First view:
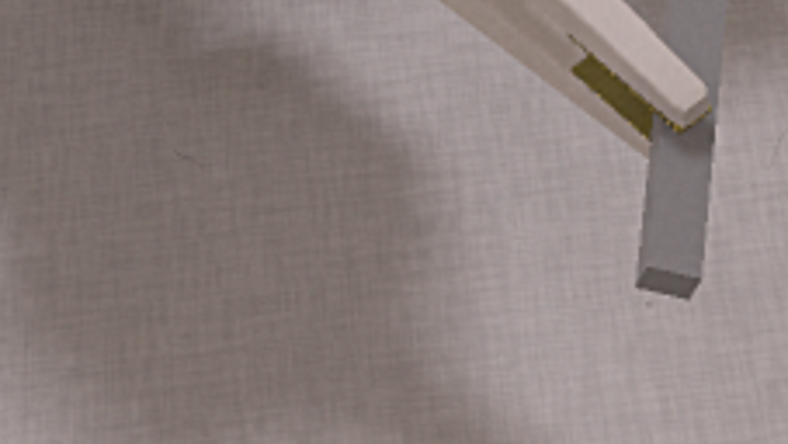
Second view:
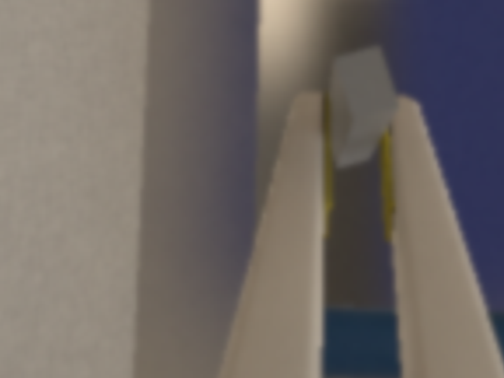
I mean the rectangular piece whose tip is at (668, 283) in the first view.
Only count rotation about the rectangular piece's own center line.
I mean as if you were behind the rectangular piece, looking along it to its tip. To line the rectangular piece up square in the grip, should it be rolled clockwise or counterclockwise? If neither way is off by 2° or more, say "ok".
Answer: Clockwise

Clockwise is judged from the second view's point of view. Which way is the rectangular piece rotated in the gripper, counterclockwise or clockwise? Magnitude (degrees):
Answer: 18° counterclockwise

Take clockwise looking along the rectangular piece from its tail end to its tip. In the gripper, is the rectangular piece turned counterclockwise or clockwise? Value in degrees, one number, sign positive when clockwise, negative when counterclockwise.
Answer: -18

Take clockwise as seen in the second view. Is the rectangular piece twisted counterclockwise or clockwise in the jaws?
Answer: Counterclockwise
